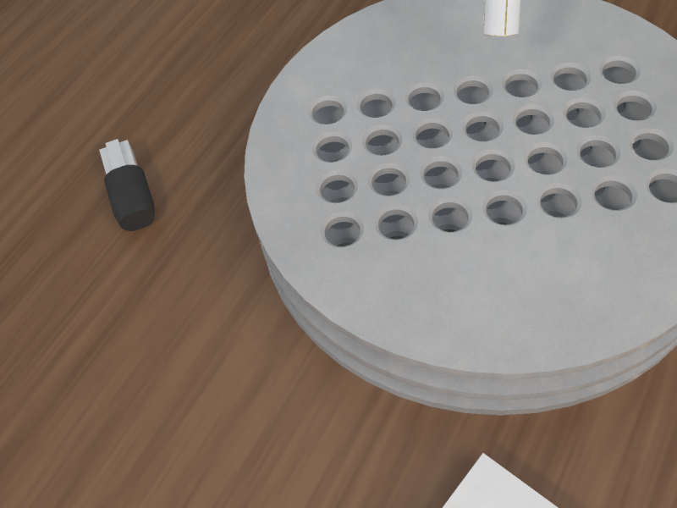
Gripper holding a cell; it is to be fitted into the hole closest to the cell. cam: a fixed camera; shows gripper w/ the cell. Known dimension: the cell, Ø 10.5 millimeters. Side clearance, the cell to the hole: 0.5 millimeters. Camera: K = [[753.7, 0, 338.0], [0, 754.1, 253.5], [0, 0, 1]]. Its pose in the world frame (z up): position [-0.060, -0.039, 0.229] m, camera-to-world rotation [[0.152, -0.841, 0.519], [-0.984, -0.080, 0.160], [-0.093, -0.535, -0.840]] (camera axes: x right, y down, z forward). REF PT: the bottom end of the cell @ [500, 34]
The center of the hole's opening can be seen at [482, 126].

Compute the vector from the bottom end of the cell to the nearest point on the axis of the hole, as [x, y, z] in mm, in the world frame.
[-4.3, 2.7, 0.0]
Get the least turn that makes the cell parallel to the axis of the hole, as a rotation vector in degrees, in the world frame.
[3, -34, 0]
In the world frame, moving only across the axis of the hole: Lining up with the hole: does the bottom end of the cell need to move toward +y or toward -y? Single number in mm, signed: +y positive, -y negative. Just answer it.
2.7
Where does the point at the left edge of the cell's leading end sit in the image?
[483, 34]
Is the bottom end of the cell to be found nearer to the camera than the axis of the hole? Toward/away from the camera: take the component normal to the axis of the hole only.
no
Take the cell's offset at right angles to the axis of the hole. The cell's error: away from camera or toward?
Away from the camera.
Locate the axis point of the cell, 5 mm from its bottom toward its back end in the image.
[501, 16]
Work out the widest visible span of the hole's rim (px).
34
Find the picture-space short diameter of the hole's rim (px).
25
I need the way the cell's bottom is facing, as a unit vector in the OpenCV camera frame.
[0.04, 0.91, 0.41]
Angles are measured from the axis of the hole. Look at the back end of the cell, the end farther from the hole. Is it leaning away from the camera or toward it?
Away
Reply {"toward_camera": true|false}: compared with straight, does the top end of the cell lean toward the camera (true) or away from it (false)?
{"toward_camera": false}
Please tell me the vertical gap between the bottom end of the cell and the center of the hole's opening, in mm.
36.5
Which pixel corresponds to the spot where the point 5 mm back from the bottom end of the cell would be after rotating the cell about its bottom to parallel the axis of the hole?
[502, 20]
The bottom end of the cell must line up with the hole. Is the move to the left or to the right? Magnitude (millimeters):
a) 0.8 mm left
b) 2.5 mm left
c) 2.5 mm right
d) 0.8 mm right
b
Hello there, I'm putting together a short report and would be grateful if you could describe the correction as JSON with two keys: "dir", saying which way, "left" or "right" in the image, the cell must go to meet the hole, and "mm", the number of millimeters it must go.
{"dir": "left", "mm": 2.5}
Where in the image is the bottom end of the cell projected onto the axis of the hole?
[491, 43]
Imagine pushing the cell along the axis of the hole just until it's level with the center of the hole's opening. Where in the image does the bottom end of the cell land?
[491, 117]
